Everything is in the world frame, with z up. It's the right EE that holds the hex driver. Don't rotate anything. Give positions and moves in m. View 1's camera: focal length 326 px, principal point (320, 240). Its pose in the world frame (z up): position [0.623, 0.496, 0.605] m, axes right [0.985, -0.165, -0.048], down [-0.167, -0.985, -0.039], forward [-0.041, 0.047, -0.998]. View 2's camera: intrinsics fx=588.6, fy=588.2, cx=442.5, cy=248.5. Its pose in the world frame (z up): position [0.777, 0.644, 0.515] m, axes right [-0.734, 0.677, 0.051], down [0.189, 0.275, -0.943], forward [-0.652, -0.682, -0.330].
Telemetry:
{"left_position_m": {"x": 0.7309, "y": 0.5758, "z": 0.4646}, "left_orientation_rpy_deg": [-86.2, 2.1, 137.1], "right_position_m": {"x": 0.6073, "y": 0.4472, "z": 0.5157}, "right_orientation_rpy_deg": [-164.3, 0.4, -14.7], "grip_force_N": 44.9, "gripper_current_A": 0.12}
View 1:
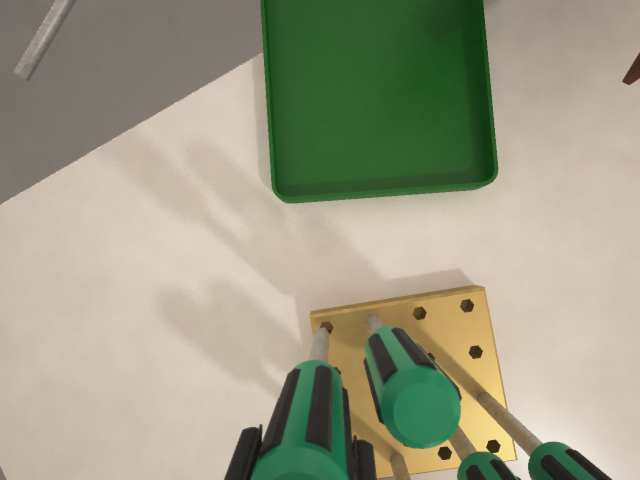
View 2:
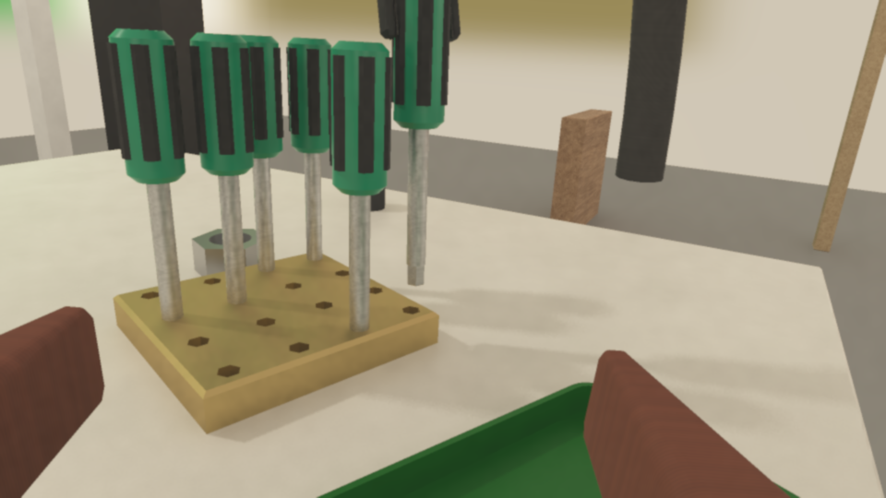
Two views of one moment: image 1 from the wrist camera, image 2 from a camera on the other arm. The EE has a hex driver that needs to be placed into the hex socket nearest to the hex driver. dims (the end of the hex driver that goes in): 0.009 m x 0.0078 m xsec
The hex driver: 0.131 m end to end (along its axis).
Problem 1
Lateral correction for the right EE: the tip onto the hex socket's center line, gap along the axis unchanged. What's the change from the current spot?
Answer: {"x": 0.0024, "y": 0.0001, "z": 0.0000}
